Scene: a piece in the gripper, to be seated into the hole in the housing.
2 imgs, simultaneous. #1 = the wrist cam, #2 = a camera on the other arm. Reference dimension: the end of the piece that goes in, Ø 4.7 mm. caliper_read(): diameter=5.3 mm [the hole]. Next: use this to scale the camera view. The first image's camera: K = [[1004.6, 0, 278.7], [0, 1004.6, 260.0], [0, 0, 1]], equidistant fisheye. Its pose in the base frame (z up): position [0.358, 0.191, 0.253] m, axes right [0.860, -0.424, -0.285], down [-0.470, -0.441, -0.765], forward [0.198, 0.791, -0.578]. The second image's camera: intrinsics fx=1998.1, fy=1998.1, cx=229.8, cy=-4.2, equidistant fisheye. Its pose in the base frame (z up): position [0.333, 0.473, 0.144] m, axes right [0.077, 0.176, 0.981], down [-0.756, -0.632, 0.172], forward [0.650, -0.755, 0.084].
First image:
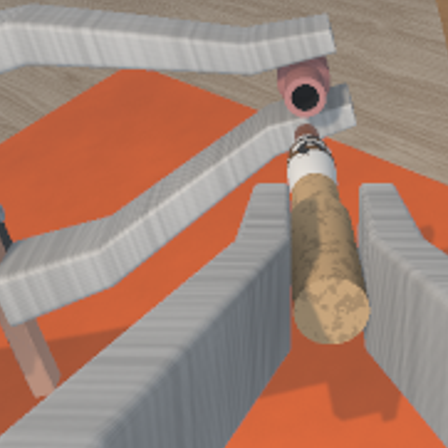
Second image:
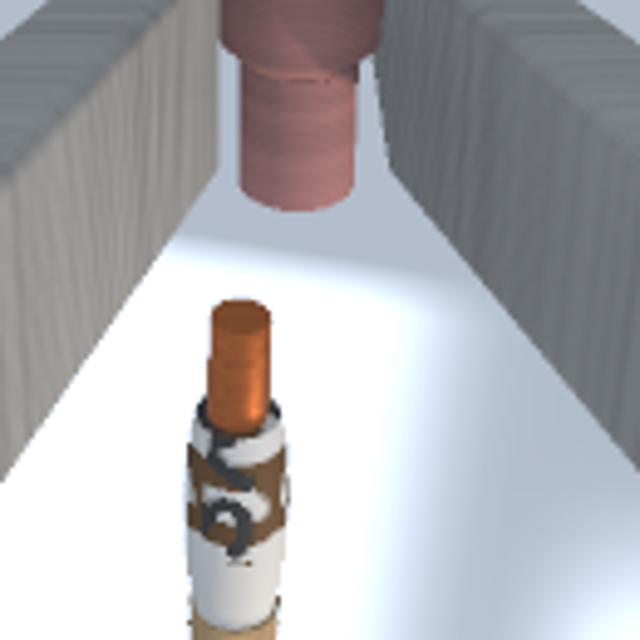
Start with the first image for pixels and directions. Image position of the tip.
[306, 135]
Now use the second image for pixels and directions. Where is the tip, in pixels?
[240, 315]
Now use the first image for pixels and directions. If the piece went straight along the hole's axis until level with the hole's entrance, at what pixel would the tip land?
[304, 117]
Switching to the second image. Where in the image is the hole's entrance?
[296, 180]
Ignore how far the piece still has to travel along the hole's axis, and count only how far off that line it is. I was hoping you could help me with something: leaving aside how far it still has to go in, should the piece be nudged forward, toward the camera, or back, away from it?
back
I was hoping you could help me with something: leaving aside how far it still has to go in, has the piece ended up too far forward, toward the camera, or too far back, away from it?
forward
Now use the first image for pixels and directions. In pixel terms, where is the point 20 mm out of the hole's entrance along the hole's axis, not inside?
[307, 129]
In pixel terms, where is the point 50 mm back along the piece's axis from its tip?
[322, 248]
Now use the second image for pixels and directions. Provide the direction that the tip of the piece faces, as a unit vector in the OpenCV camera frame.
[0.01, -0.88, -0.47]
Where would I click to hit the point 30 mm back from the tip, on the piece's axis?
[234, 602]
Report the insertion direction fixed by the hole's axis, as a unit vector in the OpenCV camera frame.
[0.00, -0.89, -0.45]
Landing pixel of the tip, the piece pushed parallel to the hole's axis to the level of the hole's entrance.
[241, 189]
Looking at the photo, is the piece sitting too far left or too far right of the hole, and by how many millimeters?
Too far left, 3.9 mm
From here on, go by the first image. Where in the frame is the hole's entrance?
[305, 97]
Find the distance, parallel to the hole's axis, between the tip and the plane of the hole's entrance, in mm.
11.0 mm
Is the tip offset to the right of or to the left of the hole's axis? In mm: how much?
left, 0.4 mm
